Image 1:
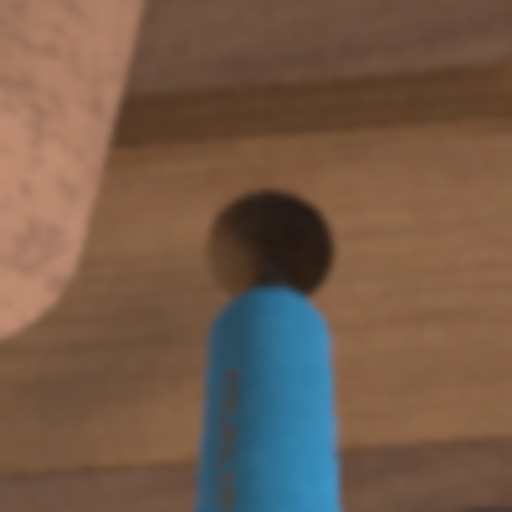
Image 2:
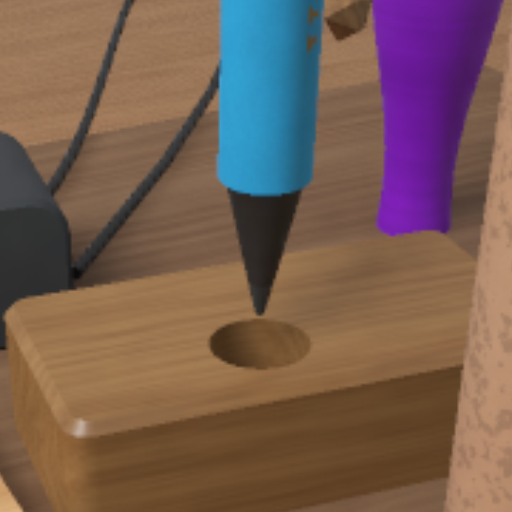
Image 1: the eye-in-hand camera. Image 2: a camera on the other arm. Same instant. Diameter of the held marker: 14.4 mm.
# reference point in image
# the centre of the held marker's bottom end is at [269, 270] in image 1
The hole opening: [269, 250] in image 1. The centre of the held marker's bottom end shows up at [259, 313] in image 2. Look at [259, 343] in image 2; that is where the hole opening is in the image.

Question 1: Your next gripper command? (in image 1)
It's lined up and straight, so push it straight in.

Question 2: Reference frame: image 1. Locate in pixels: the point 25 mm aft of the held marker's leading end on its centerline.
[269, 349]

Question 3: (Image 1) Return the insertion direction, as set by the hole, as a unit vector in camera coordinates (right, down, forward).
[0.00, -0.39, 0.92]

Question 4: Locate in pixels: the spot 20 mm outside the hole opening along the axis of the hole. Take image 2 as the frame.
[263, 230]

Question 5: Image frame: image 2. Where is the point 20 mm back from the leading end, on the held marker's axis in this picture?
[264, 198]

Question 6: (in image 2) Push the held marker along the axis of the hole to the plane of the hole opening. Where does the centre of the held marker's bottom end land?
[258, 342]

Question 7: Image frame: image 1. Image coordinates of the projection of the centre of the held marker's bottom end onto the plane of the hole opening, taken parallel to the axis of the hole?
[270, 254]
